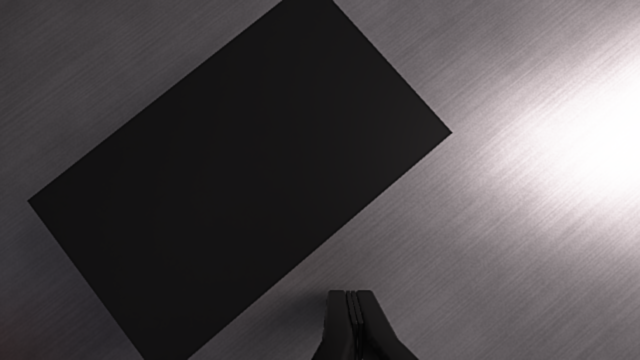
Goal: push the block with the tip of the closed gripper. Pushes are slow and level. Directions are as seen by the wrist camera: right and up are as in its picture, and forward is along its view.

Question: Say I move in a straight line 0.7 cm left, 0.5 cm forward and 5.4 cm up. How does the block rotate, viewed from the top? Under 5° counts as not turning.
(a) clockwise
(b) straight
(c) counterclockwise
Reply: c

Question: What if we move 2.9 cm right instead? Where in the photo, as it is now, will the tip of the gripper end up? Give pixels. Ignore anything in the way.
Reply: (433, 307)

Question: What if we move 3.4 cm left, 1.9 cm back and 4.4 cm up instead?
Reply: (235, 181)

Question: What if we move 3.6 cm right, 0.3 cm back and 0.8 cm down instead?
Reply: (460, 336)
